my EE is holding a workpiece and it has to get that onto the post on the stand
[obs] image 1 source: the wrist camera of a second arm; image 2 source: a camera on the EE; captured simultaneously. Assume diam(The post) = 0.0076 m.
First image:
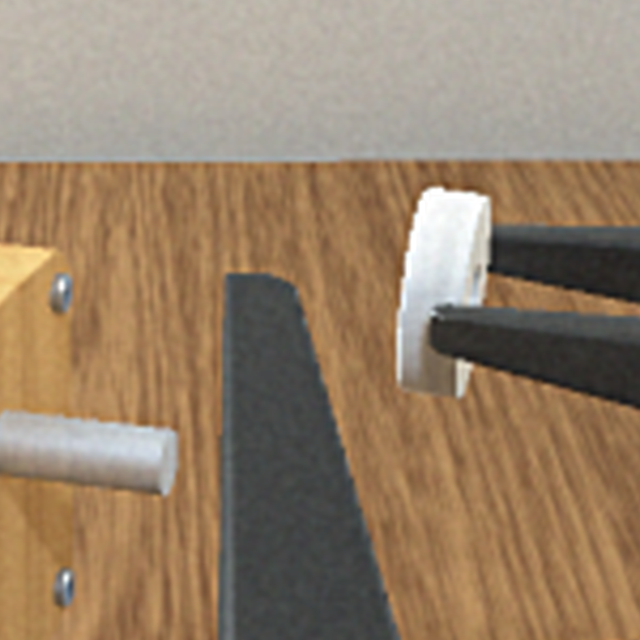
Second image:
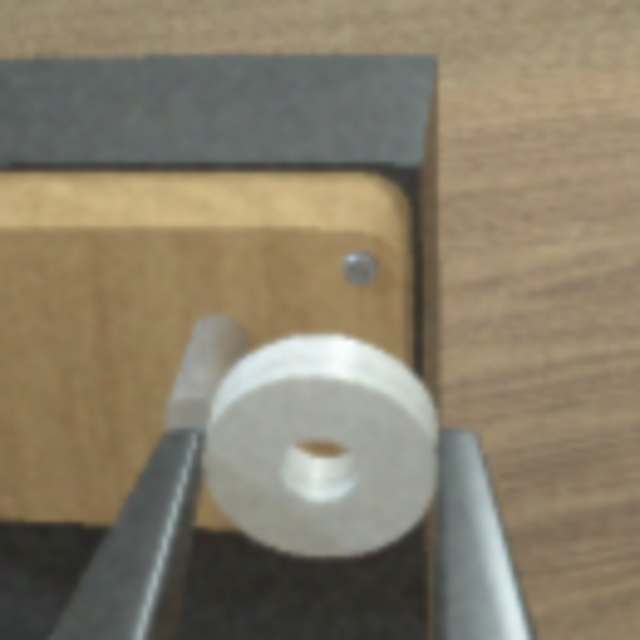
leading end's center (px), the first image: [414, 289]
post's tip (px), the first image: [168, 463]
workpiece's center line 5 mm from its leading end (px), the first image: [457, 295]
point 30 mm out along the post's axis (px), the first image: [427, 494]
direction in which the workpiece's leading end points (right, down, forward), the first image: [-0.97, -0.13, 0.18]
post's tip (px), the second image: [193, 422]
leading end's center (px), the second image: [324, 428]
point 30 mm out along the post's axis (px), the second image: [143, 577]
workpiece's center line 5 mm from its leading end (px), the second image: [320, 458]
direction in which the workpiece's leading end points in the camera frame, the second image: [0.00, -0.60, 0.80]
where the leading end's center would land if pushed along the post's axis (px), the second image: [347, 312]
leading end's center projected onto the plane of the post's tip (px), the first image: [217, 269]
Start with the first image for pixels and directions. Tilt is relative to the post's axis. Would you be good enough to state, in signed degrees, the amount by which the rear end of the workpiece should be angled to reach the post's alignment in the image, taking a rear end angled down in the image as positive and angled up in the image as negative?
-2°
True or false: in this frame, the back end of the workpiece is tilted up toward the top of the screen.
False
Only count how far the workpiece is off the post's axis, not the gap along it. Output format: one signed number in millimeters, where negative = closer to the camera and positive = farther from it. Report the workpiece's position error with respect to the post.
12.3
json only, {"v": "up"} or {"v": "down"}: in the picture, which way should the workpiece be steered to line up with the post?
{"v": "down"}
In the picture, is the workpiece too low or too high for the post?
It's too high in the picture.
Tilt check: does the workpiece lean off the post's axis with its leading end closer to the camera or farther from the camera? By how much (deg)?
3 deg closer
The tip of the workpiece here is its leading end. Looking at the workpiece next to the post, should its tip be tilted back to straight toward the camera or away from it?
Its tip should be tilted back away from the camera.
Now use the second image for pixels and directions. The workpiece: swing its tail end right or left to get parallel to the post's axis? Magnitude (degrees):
3 deg left
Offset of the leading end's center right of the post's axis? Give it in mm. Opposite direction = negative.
14.7
